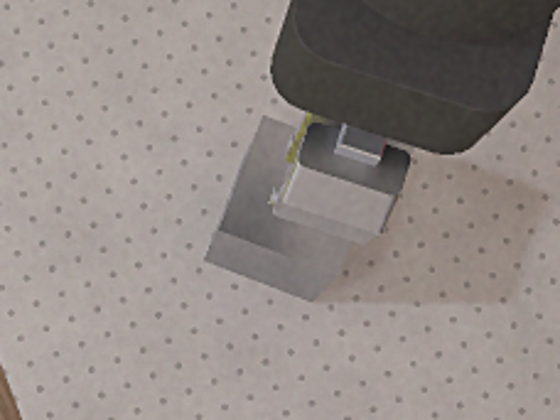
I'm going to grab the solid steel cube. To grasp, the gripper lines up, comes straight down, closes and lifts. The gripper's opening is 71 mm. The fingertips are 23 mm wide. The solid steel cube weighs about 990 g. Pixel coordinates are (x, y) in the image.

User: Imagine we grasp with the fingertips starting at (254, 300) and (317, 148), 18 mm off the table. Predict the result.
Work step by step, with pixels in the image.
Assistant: Way in: clear.
The fingers overlap it by 32 mm from their tips.
Width at the pads: 51 mm
Once gripped, the pads press on it about 5° from head-on.
Weight: about 990 g
Center of mass: (288, 212), 2 mm horizontally from the middle of where it's gripped
The pads can hold that.
Answer: It's held firmly, and lifts cleanly.
